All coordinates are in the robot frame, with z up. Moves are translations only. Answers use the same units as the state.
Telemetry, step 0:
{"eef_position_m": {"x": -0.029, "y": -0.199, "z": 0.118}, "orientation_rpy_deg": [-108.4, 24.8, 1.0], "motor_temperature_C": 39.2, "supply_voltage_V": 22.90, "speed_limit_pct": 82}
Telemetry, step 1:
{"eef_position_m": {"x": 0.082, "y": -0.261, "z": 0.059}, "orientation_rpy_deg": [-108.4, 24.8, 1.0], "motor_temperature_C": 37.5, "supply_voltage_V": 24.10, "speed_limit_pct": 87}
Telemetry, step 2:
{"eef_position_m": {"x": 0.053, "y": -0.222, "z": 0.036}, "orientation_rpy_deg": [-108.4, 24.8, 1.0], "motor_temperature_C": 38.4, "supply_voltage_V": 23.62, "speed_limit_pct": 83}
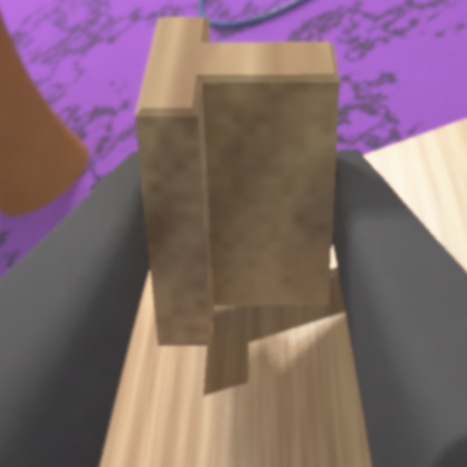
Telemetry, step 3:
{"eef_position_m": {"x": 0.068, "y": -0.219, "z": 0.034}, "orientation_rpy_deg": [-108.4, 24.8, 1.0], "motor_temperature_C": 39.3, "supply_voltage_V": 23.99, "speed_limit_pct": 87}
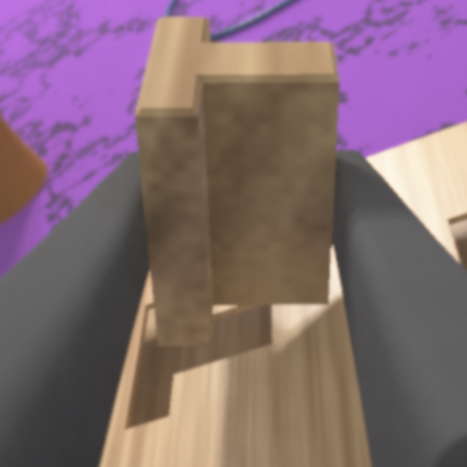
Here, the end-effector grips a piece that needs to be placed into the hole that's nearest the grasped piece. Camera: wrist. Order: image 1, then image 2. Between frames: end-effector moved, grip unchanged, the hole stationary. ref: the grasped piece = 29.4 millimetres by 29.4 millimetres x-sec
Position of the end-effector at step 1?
{"x": 0.082, "y": -0.261, "z": 0.059}

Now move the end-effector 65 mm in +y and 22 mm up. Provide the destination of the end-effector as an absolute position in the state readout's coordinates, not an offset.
{"x": 0.068, "y": -0.154, "z": 0.056}
